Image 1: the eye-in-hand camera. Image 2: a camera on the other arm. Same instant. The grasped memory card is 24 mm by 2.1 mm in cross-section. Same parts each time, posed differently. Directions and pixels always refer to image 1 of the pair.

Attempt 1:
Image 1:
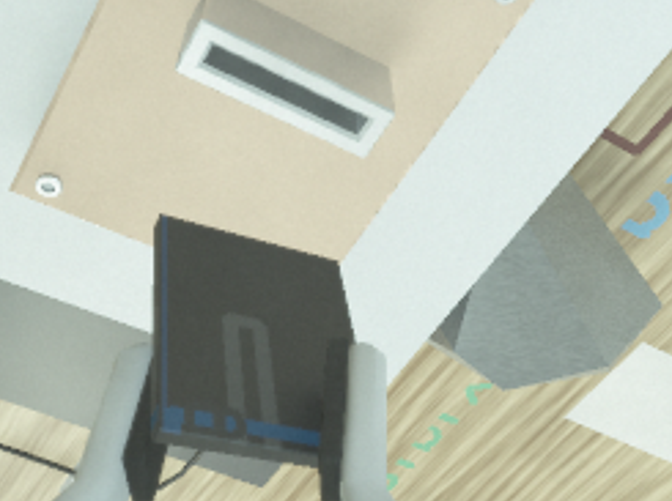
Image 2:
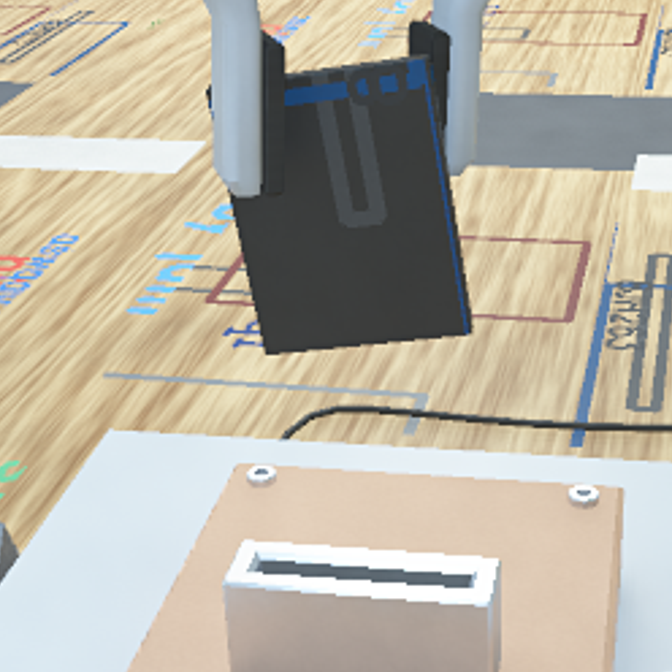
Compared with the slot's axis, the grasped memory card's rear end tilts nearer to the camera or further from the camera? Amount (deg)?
further, 1°

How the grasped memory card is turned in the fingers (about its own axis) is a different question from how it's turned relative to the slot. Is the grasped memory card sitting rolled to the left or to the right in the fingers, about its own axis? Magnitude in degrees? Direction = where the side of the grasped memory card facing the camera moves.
right, 28°

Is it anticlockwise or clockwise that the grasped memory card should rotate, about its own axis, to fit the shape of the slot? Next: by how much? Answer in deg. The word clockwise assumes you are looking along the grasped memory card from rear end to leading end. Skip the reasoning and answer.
clockwise, 3°
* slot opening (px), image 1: (287, 93)
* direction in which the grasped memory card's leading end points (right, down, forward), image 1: [-0.19, -0.57, 0.80]
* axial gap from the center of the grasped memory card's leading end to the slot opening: 25 mm

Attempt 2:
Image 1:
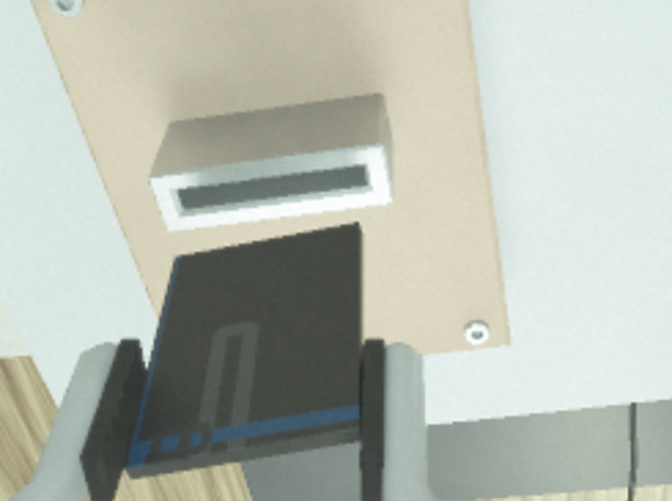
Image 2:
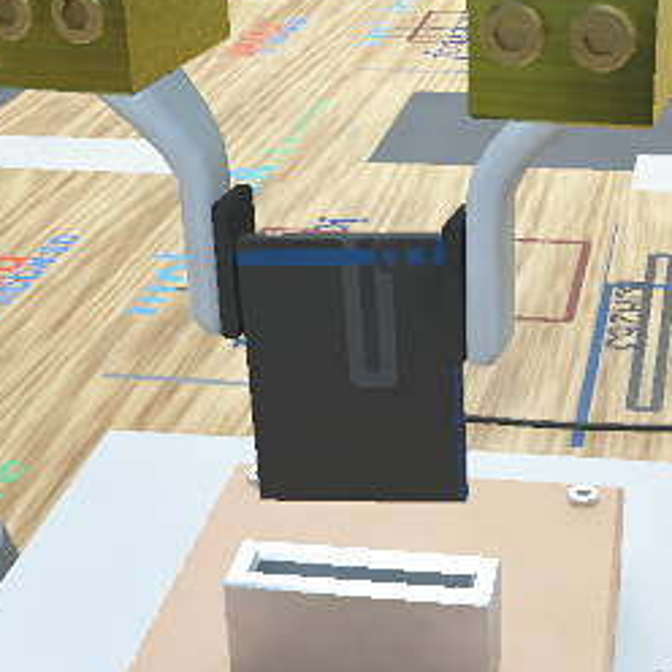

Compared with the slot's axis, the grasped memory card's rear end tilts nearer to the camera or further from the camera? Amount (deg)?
further, 1°

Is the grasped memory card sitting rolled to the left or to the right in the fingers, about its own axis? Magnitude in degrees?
left, 12°

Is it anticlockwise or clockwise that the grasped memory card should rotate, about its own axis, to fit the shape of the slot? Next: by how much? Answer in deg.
clockwise, 3°
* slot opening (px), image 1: (271, 190)
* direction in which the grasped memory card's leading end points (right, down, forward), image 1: [-0.03, -0.56, 0.83]
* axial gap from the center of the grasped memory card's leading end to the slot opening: 8 mm

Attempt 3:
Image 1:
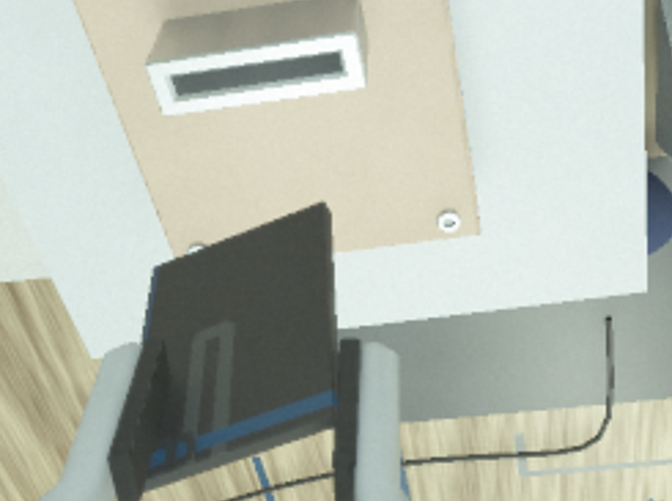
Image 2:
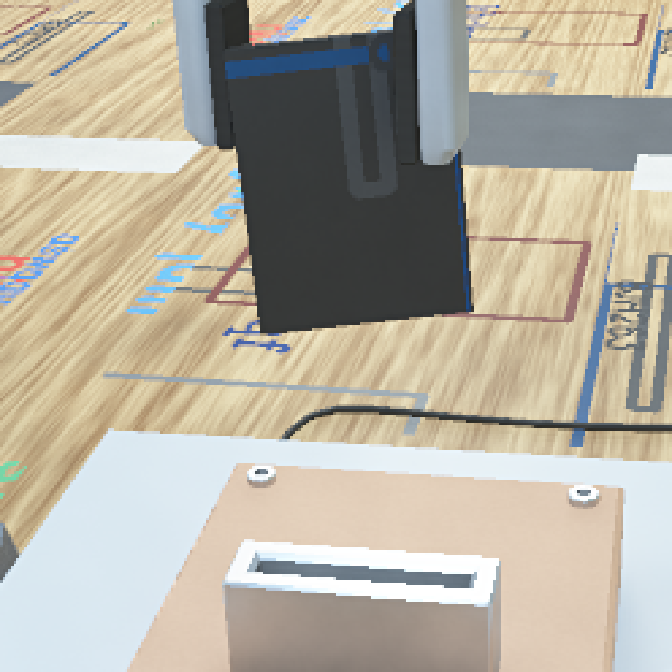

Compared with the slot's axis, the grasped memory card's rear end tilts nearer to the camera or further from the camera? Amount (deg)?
further, 1°

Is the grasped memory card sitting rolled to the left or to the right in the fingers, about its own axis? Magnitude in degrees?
left, 23°

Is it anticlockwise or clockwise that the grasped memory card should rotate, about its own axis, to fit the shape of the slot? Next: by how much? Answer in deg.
clockwise, 14°
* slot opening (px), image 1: (256, 76)
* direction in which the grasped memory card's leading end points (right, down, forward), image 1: [-0.09, -0.60, 0.80]
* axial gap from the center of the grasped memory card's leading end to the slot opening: 28 mm
